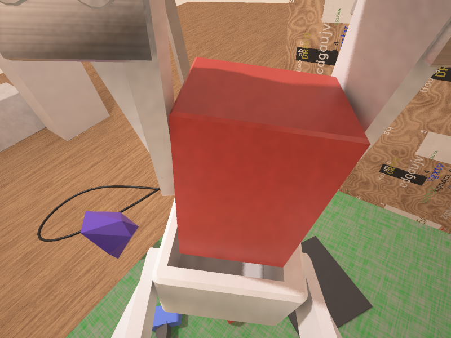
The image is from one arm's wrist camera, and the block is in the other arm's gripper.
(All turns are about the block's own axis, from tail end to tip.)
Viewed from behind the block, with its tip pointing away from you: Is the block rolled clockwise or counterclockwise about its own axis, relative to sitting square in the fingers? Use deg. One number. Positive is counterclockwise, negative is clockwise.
-12.1

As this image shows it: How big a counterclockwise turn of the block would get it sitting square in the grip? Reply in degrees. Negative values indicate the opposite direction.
+12.1
